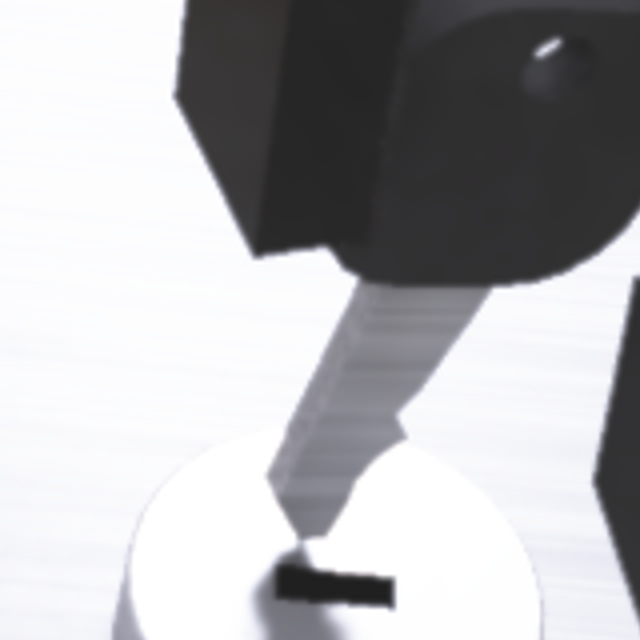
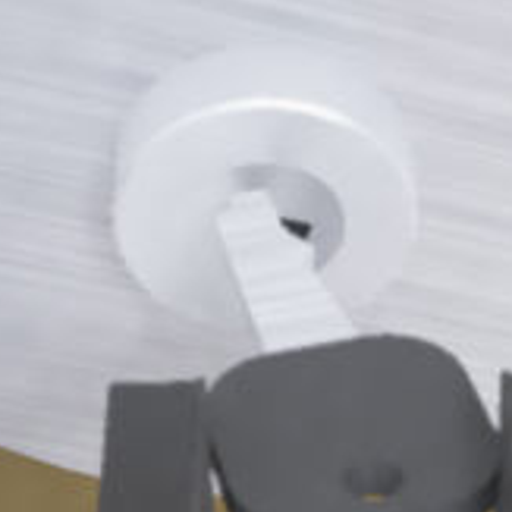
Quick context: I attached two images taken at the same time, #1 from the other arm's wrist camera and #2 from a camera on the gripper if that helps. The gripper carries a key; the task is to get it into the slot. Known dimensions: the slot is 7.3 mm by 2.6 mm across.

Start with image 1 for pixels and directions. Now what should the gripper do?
Tilt the key's tail end 8° to the left and 12° nearer to the camera, pivoting on its tip. Turn it 18° clockwise, as seen from its tail end. Shift the key 2.7 mm to the right and 2.6 mm nearer to the camera. Then slide it straight in.
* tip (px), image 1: (305, 524)
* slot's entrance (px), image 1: (335, 587)
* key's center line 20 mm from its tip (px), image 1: (433, 273)
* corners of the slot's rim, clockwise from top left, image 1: (273, 563), (397, 575), (398, 612), (273, 600)
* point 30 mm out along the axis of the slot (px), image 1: (439, 251)
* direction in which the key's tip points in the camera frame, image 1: [-0.23, 0.69, 0.69]
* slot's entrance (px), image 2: (265, 225)
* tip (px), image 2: (251, 204)
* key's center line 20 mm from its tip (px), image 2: (315, 357)
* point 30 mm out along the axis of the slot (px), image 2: (268, 506)
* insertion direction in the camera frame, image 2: [-0.02, -0.74, 0.67]
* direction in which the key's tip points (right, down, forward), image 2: [-0.24, -0.65, 0.72]
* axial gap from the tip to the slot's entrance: 1.6 mm
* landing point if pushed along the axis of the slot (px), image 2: (251, 191)
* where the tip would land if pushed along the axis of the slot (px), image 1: (300, 540)
